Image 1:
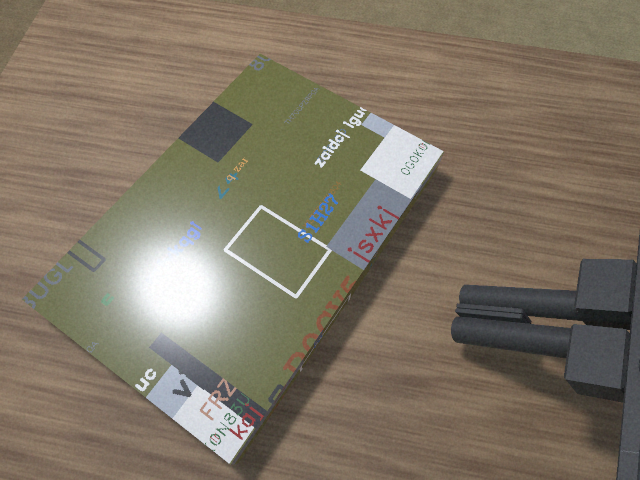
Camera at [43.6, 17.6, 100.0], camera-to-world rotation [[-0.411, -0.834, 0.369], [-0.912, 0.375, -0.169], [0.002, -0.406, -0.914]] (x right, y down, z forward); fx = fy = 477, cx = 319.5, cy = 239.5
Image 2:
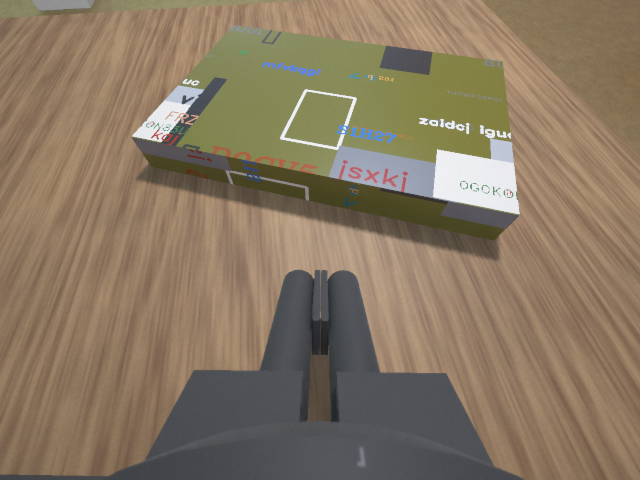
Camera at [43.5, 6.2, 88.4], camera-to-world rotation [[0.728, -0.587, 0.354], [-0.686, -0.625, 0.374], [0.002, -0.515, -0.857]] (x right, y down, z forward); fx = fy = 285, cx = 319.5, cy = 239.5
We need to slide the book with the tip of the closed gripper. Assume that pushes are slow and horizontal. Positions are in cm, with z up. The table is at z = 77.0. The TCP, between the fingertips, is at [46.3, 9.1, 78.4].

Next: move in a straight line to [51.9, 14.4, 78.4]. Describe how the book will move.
It slides along with almost no turn.

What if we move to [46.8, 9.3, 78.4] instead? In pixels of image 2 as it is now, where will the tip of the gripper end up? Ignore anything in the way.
[327, 274]

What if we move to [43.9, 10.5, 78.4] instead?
[246, 299]

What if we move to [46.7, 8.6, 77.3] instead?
[336, 297]
